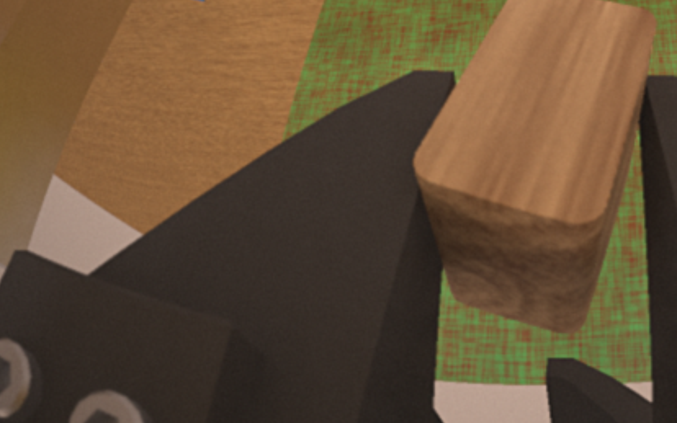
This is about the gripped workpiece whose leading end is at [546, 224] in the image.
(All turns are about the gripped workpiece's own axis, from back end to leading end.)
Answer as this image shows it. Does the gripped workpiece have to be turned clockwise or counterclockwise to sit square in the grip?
Counterclockwise

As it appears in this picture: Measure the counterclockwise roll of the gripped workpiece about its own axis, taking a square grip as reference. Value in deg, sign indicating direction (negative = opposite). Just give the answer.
-17

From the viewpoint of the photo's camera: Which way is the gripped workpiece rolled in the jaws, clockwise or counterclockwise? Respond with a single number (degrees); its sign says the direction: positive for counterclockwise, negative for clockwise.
-17

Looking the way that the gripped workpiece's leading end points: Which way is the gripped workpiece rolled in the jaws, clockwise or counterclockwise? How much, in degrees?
Clockwise, 17 degrees
